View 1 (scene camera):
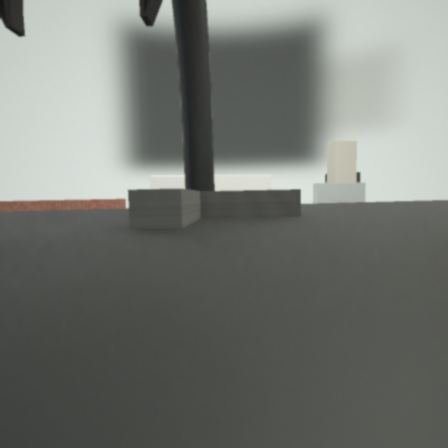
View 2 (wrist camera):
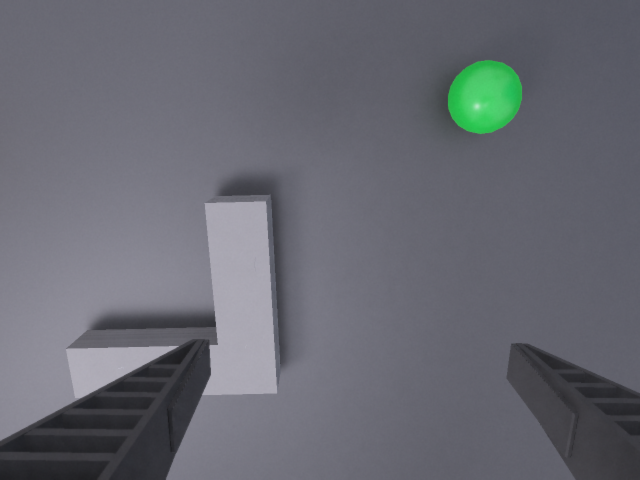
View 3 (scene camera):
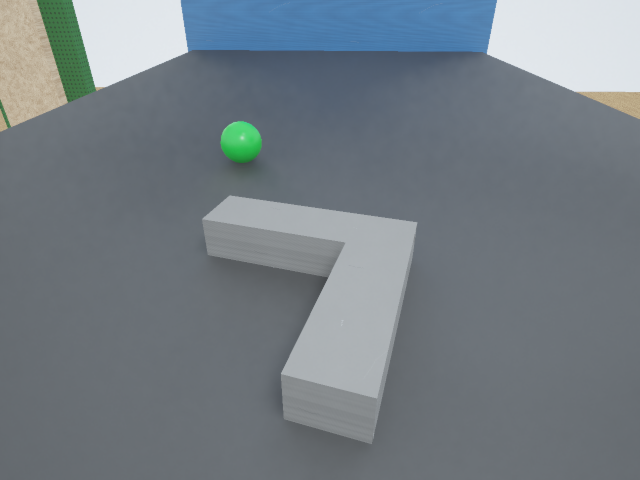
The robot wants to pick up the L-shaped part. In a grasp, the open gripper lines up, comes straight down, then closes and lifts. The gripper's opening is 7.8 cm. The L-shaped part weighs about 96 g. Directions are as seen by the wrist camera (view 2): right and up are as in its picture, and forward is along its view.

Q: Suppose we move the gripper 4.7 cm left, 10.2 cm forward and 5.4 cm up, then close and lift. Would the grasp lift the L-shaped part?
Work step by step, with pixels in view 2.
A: Open fingertips: (166, 193) and (324, 195)
Their height above the table: 0.6 cm
Way in: clear.
The fingers overlap it by 1.5 cm from their tips.
Width at the pads: 2.7 cm
Once gripped, the pads press on it head-on.
Weight: about 96 g
Center of mass: (205, 324), 6.9 cm horizontally from the middle of where it's gripped
The pads can hold that.
Answer: Yes.

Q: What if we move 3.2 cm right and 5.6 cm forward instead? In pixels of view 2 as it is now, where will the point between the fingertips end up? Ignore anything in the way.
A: (427, 319)

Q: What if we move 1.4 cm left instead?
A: (305, 358)
